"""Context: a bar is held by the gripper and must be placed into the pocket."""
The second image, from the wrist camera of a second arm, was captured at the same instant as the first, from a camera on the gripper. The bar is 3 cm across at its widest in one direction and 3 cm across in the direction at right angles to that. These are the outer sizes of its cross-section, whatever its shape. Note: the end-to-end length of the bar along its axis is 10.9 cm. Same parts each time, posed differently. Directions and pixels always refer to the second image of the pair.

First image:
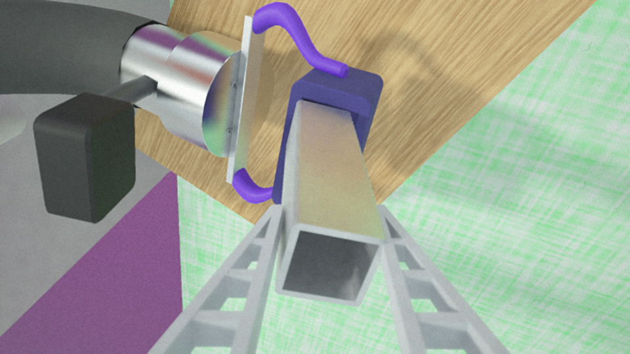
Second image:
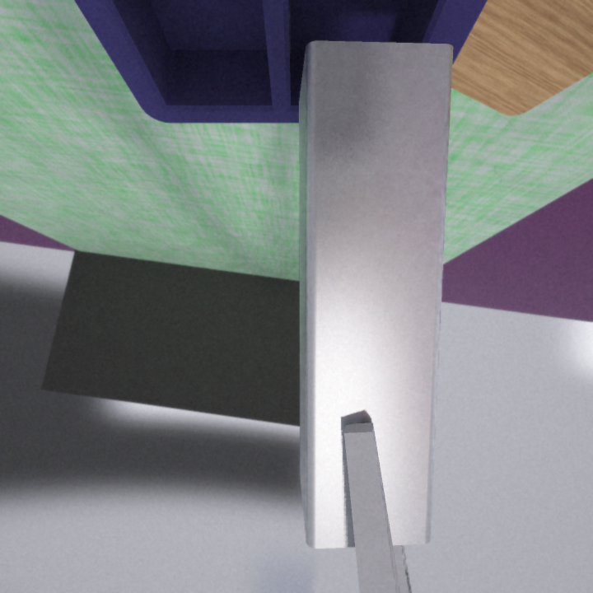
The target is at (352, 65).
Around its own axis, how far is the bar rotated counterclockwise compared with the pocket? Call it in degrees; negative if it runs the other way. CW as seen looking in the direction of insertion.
-3
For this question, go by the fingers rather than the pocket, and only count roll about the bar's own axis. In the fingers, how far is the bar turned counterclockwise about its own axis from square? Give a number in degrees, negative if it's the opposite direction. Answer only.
-16
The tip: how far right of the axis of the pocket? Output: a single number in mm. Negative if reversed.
2.8
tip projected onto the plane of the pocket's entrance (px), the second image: (363, 56)
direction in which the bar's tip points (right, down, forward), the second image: [0.00, -0.99, -0.12]

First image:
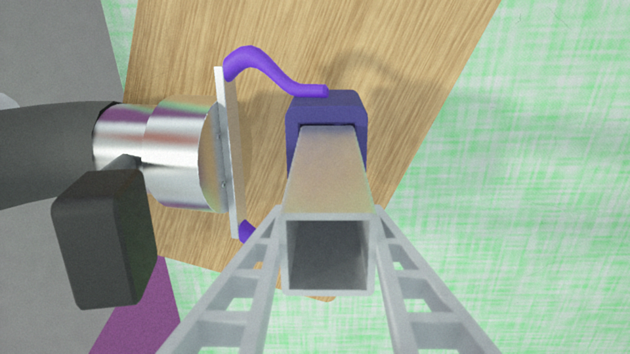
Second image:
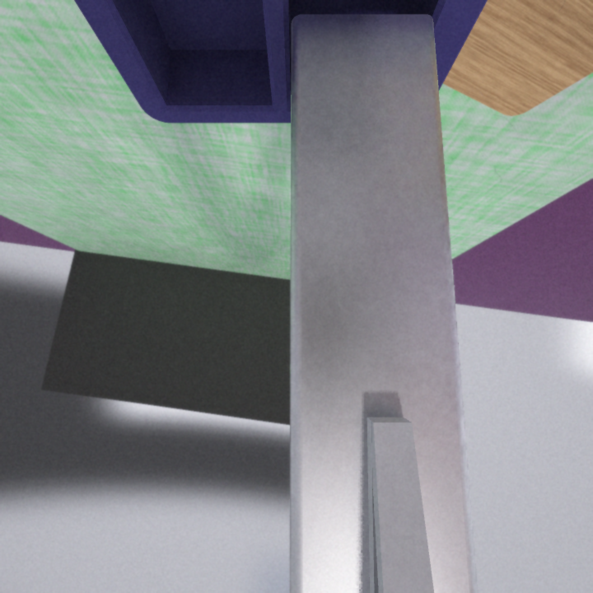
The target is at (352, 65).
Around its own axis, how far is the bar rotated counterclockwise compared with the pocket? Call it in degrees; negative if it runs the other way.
0
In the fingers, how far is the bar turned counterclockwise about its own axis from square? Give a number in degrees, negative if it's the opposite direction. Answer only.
0
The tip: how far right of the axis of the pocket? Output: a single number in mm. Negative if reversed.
0.0
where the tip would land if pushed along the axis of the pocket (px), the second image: (352, 65)
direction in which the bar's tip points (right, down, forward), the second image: [0.00, -0.99, 0.17]

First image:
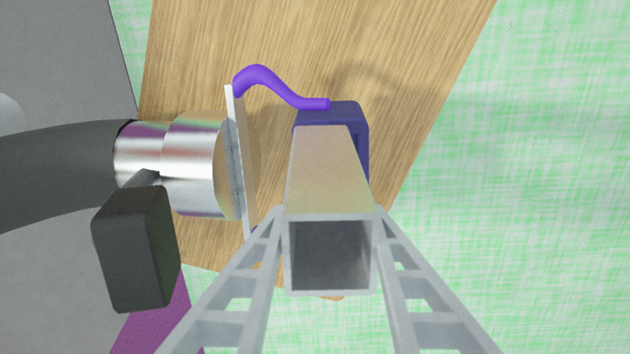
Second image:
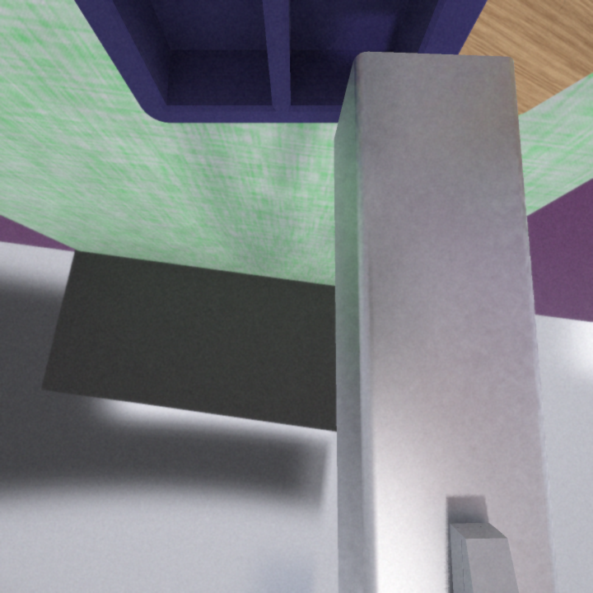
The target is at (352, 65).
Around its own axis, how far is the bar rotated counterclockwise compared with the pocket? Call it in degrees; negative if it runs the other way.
-2
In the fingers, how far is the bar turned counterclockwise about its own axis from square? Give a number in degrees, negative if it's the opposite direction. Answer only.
0
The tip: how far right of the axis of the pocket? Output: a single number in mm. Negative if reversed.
12.4
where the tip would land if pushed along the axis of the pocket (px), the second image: (404, 43)
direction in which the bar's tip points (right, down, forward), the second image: [0.00, -0.99, 0.13]

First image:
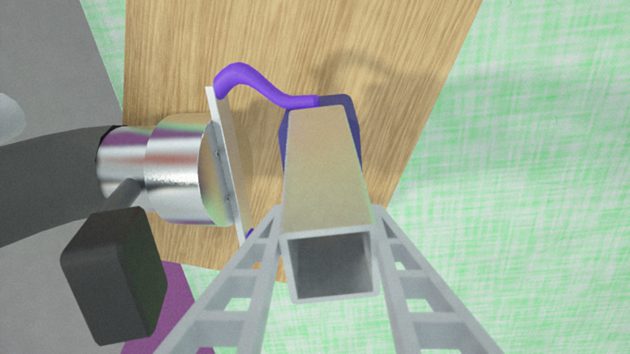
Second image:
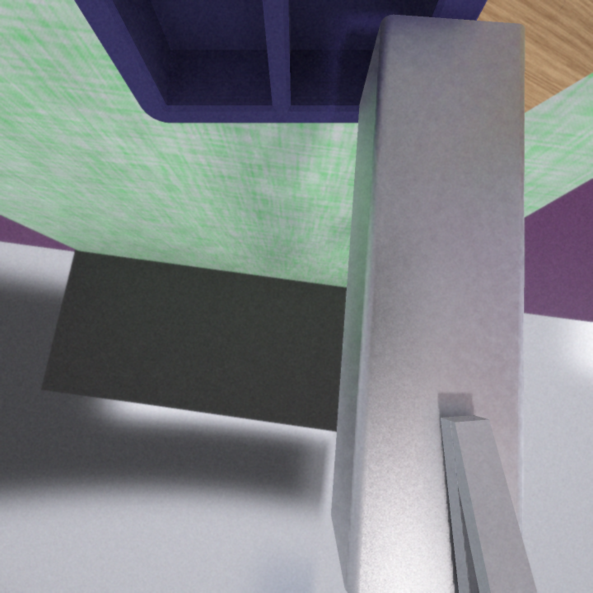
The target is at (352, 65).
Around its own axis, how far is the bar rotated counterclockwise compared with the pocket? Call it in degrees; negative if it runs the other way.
0
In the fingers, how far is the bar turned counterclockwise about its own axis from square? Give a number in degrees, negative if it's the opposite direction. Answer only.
5
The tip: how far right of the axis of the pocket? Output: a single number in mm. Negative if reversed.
18.1
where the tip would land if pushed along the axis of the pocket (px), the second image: (428, 64)
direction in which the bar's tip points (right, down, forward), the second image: [0.09, -0.99, 0.13]

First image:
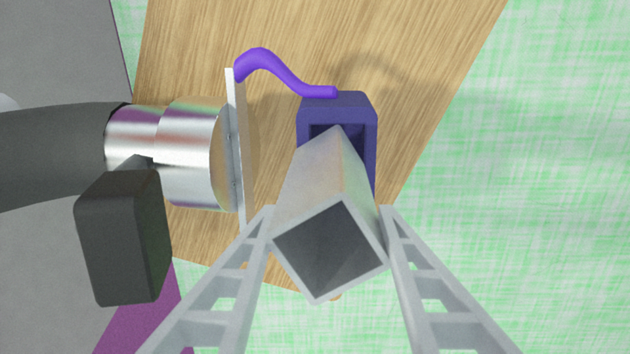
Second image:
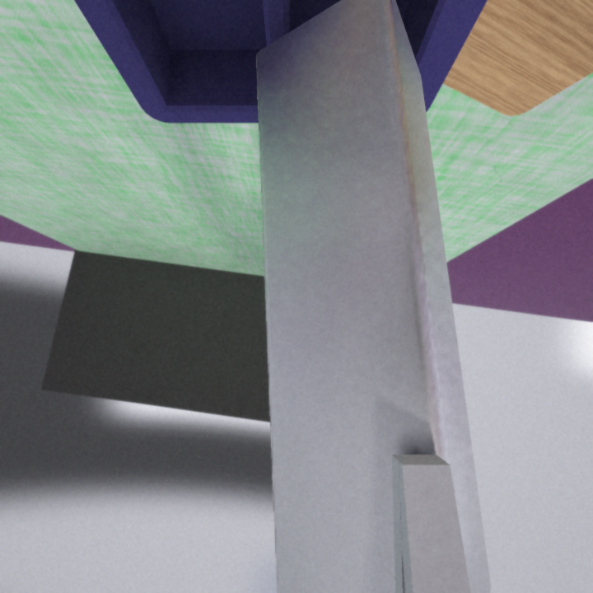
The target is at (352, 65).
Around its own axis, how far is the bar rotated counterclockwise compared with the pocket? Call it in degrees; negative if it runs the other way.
31
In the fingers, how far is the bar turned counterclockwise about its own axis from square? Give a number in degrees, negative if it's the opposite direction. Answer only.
31
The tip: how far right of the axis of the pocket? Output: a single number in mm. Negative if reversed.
-2.3
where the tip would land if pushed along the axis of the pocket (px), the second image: (342, 49)
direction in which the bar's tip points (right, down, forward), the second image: [-0.05, -0.98, 0.18]

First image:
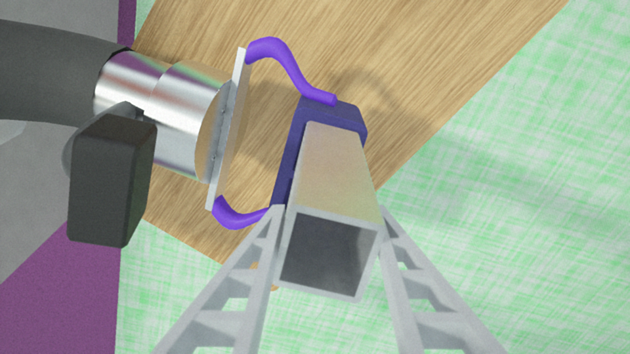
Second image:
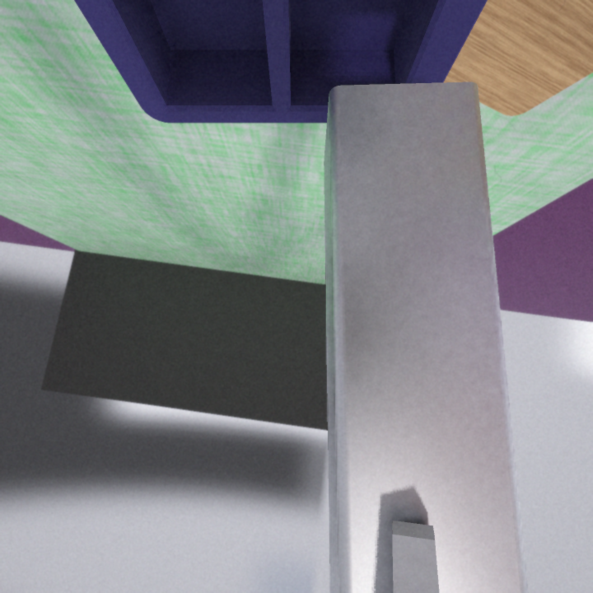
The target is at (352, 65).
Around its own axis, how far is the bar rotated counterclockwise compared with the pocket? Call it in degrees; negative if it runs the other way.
2
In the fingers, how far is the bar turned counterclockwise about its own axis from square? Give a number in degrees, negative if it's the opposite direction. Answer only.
-15
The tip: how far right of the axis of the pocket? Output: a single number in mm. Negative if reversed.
8.0
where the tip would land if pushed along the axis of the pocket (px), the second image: (385, 66)
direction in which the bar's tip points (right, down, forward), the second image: [0.00, -0.99, 0.17]
